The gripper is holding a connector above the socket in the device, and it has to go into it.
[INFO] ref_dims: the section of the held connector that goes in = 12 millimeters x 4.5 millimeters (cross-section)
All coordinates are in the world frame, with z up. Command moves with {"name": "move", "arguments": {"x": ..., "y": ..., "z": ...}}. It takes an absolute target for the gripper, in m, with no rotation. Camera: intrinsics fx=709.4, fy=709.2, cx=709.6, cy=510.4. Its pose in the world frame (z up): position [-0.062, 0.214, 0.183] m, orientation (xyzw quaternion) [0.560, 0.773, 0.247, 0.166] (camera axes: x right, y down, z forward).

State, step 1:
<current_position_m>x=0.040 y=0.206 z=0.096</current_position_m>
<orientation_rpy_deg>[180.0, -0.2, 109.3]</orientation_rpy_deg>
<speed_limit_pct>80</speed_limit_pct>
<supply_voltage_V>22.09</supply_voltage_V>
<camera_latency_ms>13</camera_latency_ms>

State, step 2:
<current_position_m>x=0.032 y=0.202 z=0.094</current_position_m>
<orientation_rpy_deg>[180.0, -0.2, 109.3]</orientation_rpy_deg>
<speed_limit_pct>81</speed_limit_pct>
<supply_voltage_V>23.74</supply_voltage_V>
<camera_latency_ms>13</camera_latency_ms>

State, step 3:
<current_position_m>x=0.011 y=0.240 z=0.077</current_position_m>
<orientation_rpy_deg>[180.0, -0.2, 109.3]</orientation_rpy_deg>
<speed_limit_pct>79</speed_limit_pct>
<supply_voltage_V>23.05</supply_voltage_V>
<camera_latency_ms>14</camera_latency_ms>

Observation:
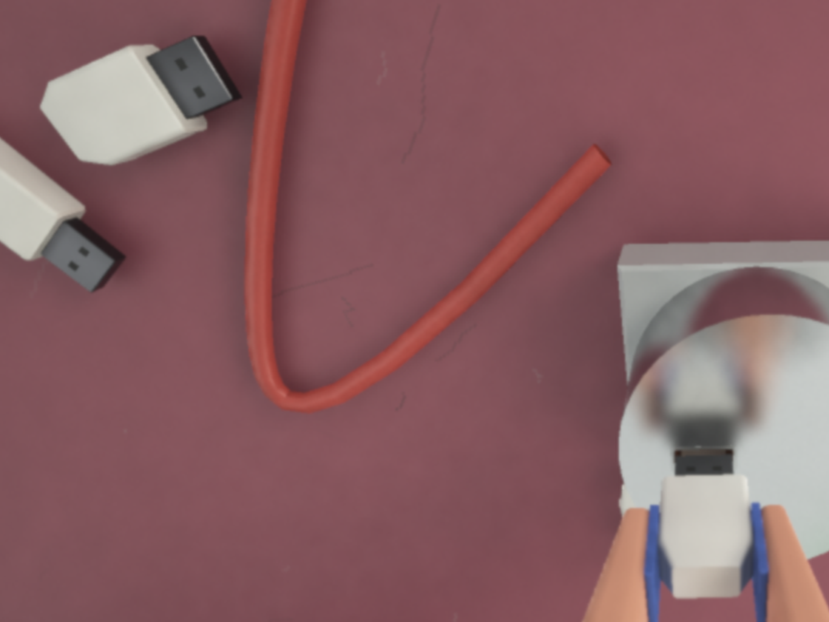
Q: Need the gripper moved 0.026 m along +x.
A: {"name": "move", "arguments": {"x": 0.037, "y": 0.240, "z": 0.077}}
